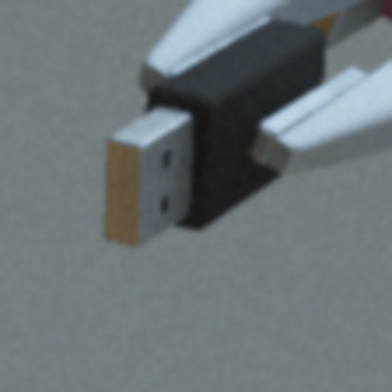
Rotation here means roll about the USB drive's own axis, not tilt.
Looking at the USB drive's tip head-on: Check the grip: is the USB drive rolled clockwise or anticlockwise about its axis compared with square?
anticlockwise
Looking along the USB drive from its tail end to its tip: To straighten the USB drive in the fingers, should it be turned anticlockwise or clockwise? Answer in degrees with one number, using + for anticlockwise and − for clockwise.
19
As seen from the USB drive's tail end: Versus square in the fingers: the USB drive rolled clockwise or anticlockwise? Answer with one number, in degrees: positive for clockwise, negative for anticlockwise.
19
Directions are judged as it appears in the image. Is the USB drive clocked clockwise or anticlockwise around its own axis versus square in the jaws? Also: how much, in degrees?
19° anticlockwise
